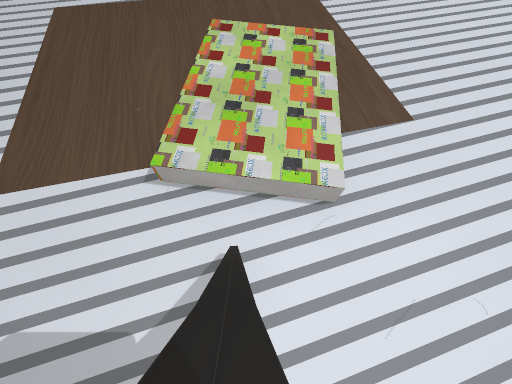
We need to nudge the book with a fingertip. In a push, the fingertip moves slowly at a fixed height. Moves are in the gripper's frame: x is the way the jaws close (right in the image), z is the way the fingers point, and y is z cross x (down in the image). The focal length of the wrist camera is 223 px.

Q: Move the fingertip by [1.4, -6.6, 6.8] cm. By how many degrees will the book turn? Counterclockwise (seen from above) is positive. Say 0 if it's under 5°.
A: 0
